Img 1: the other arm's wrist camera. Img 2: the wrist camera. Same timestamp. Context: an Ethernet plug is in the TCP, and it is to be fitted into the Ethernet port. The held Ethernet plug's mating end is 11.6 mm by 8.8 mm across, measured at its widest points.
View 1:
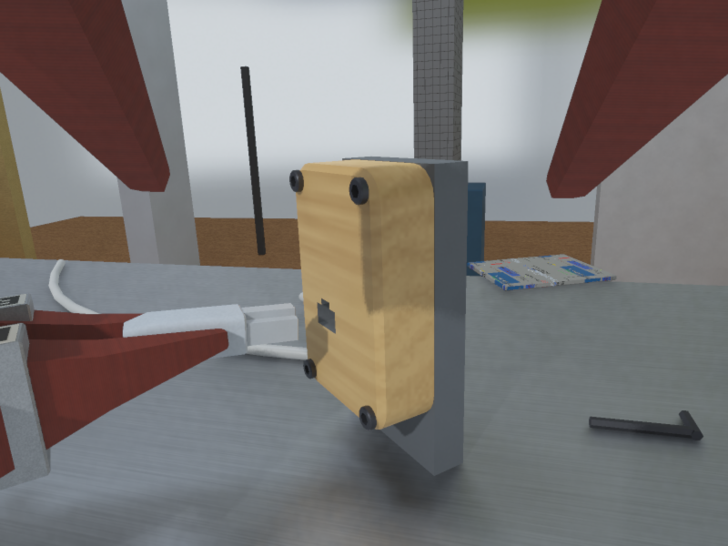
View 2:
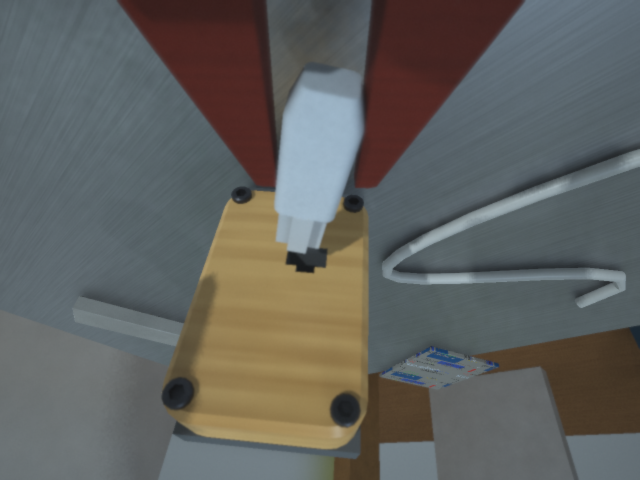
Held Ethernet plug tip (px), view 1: (293, 322)
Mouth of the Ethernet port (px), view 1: (326, 317)
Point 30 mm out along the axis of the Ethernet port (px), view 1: (232, 339)
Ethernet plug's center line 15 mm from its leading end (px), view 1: (243, 328)
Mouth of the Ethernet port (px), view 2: (306, 256)
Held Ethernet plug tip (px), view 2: (298, 235)
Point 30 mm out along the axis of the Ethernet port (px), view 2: (305, 182)
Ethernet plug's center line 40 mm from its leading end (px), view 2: (325, 111)
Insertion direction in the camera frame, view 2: [-0.02, 0.62, 0.79]
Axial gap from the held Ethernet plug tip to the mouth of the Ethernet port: 11.8 mm
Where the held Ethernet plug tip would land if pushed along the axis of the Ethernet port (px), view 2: (299, 260)
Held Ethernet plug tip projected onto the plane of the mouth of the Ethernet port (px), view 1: (328, 314)
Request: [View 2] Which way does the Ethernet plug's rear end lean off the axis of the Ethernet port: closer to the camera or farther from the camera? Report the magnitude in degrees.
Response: Closer, 5°
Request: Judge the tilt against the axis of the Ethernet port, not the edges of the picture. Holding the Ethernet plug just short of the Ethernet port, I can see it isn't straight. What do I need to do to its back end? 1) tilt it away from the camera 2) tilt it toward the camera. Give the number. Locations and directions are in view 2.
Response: 1
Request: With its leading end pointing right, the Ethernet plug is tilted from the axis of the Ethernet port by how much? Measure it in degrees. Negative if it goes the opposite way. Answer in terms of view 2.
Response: -8
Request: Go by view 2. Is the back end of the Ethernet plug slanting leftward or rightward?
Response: It slants rightward.
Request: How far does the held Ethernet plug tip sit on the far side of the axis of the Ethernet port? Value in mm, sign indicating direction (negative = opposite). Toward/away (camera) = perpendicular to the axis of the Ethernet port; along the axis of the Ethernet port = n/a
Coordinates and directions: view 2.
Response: -1.3
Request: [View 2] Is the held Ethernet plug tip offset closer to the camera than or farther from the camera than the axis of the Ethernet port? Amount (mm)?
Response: Closer, 1.3 mm
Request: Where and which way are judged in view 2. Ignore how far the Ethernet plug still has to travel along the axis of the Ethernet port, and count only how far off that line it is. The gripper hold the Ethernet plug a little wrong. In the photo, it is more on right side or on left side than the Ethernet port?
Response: Left side
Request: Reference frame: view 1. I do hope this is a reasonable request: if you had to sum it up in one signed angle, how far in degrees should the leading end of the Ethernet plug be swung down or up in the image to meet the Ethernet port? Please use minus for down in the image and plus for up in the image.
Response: +7°
